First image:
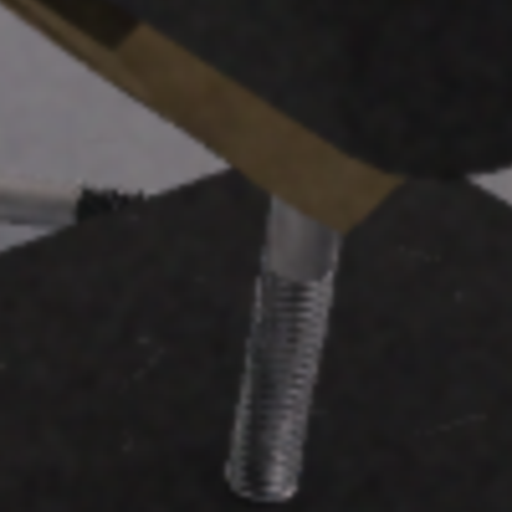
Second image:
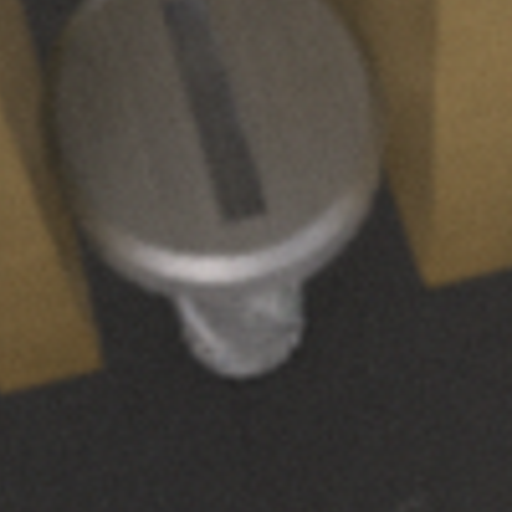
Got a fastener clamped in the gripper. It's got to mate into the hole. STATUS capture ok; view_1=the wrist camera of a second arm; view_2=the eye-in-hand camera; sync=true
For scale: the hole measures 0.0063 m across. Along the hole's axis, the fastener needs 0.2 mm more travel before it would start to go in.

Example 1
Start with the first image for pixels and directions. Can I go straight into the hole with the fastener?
Yes. It's lined up and straight, so slide it straight in.
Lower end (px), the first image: [261, 483]
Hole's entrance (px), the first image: [260, 484]
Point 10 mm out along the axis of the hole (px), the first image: [277, 387]
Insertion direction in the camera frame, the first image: [-0.04, 0.77, 0.63]
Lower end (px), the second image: [243, 319]
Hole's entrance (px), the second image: [243, 320]
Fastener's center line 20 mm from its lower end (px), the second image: [232, 239]
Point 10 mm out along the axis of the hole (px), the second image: [238, 283]
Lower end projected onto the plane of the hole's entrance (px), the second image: [243, 319]
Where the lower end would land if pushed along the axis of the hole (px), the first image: [260, 484]
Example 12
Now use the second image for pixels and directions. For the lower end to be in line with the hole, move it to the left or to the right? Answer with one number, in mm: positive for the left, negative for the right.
0.0
